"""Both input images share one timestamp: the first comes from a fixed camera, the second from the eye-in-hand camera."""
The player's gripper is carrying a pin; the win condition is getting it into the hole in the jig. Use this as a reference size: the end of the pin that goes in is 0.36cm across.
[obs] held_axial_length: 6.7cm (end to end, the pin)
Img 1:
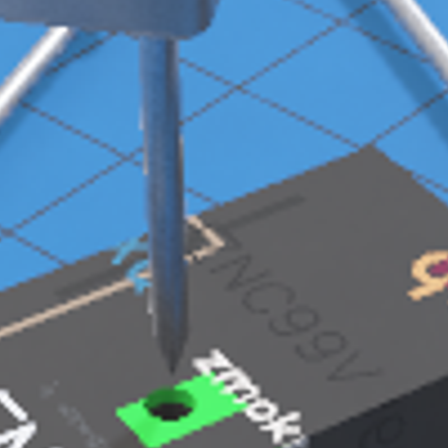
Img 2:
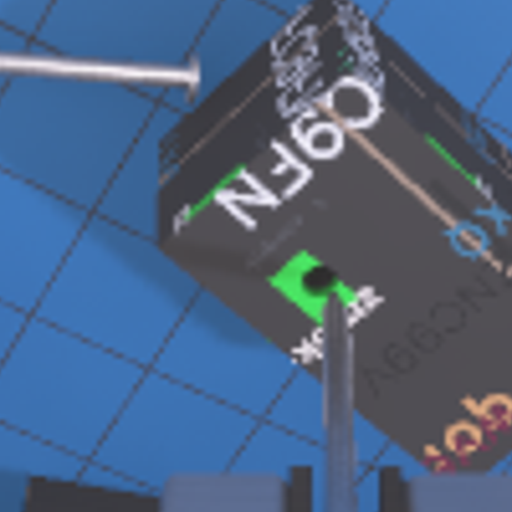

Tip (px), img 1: (172,372)
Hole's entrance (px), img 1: (170,403)
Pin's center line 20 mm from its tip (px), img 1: (165,213)
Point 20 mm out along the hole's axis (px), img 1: (165,238)
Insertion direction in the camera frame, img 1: [0.00, 0.79, 0.62]
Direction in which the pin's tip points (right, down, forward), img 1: [0.01, 0.74, 0.67]
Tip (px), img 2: (333,290)
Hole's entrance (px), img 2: (319,281)
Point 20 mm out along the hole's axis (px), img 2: (331,363)
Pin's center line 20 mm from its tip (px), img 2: (336,373)
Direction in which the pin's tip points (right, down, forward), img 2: [0.01, -0.45, 0.89]
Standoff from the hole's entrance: 2.5 mm
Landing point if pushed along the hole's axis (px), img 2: (332,281)
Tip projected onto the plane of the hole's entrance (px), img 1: (173,392)
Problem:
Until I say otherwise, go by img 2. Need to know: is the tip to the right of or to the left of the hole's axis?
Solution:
Right
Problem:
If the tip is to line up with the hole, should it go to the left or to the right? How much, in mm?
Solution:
1.8 mm left
